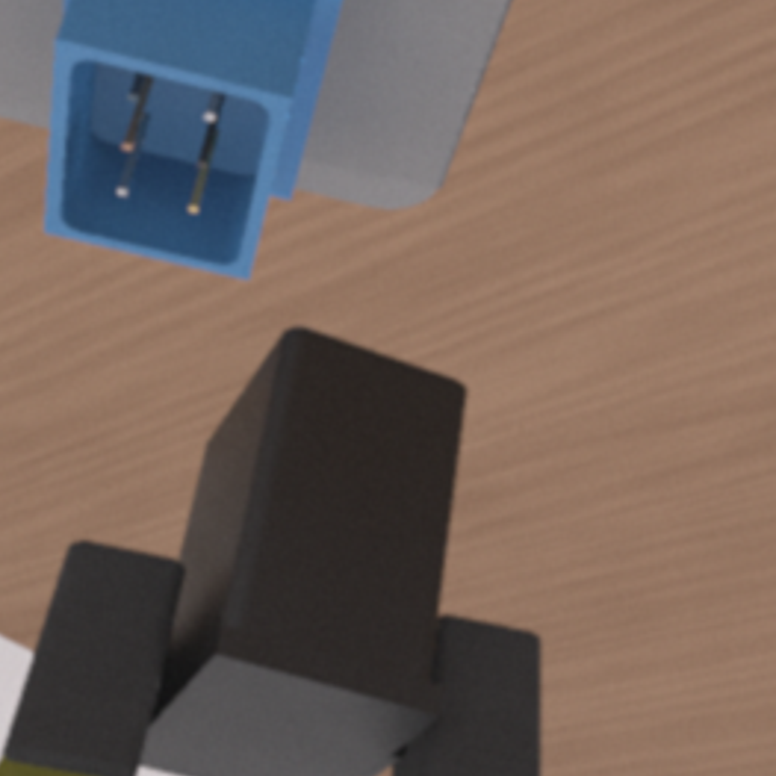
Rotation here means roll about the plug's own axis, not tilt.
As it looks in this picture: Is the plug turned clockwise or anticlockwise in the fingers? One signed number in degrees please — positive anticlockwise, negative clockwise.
-11
